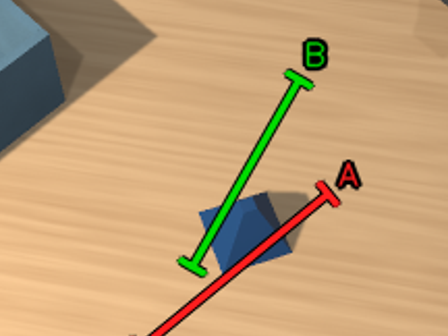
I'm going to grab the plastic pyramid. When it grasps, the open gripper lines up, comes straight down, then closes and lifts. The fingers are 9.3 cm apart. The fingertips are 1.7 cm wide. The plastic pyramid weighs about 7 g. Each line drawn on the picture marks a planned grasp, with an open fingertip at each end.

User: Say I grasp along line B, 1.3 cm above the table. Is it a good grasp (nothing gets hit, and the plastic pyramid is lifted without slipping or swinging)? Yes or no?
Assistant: No
